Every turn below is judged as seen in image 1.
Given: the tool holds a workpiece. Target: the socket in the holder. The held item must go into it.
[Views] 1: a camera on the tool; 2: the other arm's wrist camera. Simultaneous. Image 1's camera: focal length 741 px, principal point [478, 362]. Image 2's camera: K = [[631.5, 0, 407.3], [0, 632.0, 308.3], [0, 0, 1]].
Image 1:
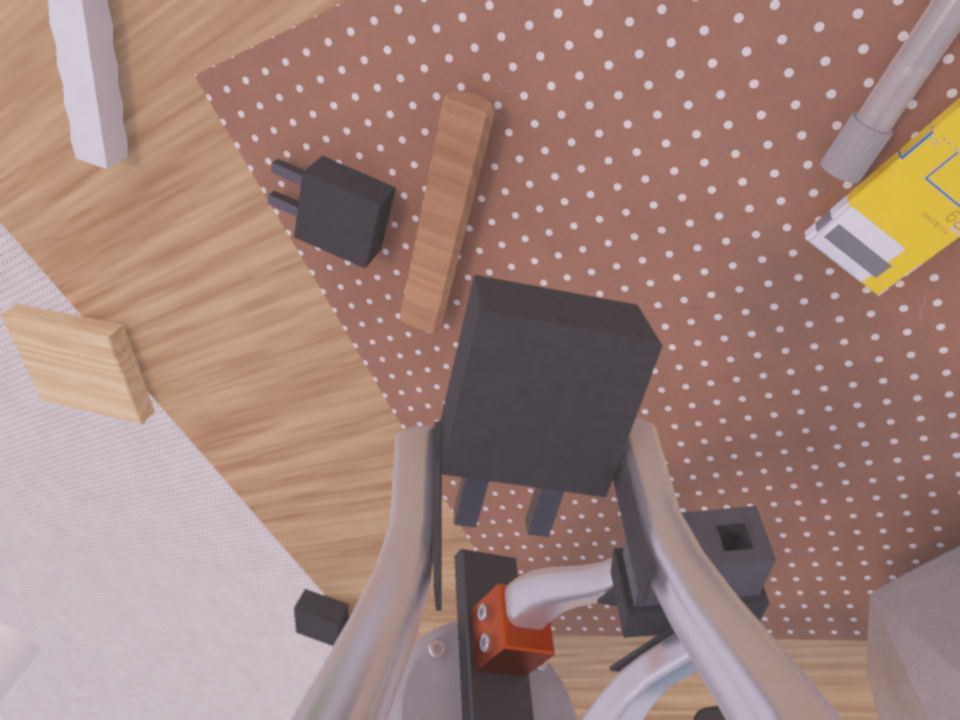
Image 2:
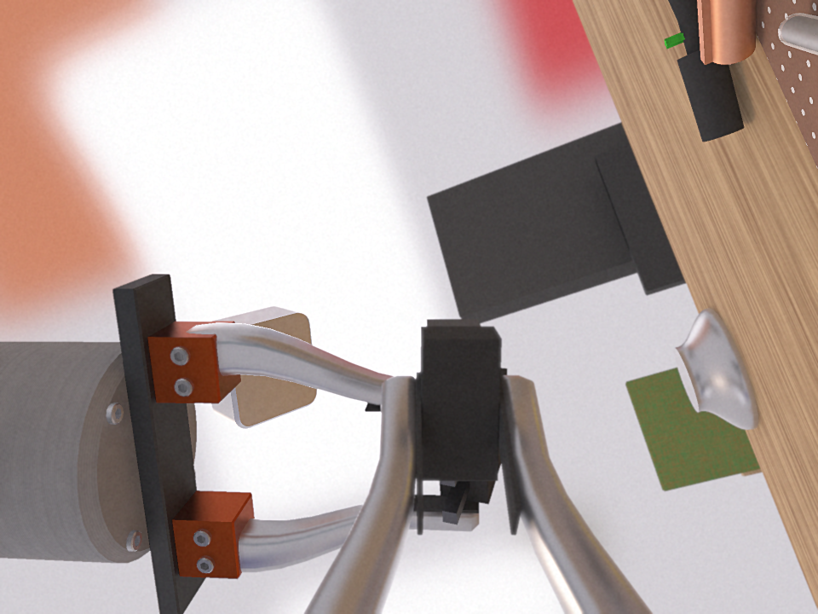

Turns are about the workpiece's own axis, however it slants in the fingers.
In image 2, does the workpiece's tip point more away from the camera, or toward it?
toward
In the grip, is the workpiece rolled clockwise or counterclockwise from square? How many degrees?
2 degrees counterclockwise
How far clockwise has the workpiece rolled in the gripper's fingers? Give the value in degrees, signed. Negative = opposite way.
-2
